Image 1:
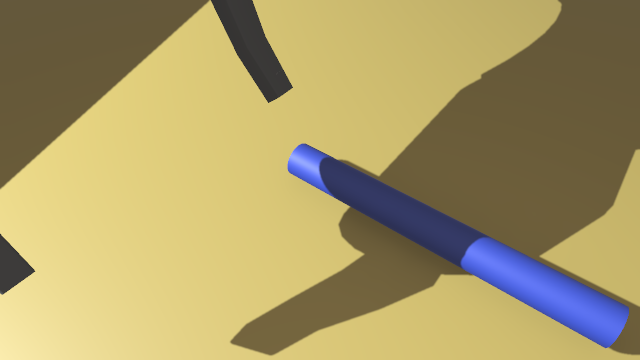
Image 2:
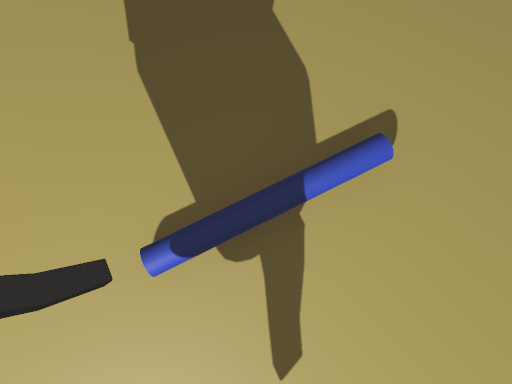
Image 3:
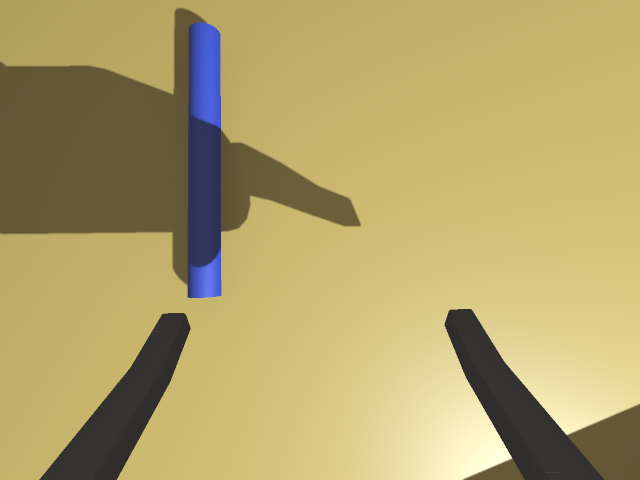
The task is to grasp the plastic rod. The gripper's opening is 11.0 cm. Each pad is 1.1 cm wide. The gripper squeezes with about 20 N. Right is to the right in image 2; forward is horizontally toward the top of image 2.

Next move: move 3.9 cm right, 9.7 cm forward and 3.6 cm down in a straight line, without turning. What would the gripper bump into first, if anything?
Nothing
